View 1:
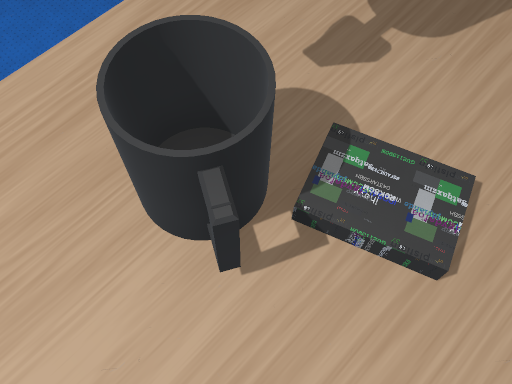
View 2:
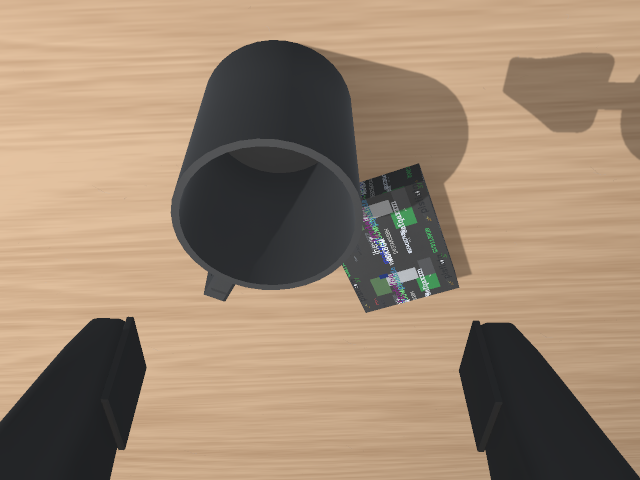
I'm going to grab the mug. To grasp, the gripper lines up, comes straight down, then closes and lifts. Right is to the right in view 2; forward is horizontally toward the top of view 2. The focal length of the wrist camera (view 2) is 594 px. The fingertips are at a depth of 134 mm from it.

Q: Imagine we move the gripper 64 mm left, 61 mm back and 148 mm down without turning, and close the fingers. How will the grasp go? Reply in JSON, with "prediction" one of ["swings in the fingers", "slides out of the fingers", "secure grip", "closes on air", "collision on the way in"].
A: {"prediction": "secure grip"}

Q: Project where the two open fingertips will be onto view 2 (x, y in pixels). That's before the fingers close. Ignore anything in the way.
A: (99, 186) and (252, 189)

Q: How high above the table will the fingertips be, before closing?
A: 69 mm

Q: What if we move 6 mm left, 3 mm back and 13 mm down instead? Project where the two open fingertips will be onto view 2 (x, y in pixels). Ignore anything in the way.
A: (131, 309) and (430, 312)
